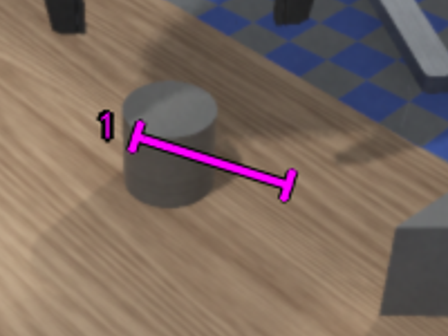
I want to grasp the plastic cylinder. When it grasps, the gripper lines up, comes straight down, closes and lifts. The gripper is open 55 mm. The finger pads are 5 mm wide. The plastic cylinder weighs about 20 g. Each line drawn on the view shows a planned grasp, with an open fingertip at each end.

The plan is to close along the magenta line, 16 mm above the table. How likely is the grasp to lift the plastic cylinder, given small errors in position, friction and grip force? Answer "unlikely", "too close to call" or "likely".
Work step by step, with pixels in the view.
Open fingertips: [136, 136] and [288, 185]
Way in: a finger hits the plastic cylinder at [131, 106].
Answer: unlikely
